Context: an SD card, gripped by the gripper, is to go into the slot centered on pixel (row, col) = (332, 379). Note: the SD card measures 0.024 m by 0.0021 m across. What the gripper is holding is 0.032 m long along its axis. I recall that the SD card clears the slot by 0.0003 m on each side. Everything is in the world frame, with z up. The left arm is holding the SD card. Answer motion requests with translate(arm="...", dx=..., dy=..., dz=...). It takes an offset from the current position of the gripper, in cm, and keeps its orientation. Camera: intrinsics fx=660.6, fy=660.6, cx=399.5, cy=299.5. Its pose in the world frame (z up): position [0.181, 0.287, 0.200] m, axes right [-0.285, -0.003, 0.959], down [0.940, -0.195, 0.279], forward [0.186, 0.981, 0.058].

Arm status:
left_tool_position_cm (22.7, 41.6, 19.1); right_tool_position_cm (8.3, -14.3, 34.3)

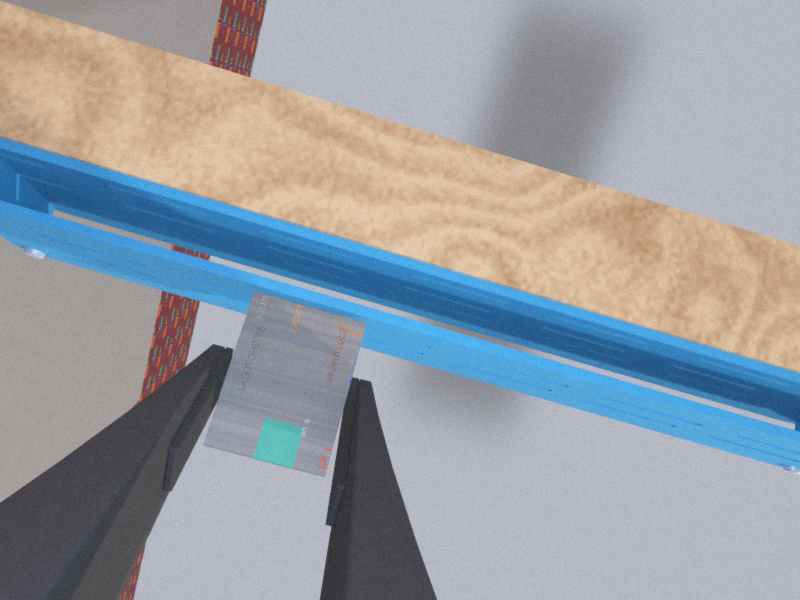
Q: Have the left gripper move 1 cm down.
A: translate(arm="left", dx=0.0, dy=0.0, dz=-1.0)

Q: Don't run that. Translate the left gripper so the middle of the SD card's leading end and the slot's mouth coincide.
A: translate(arm="left", dx=0.4, dy=1.2, dz=1.6)
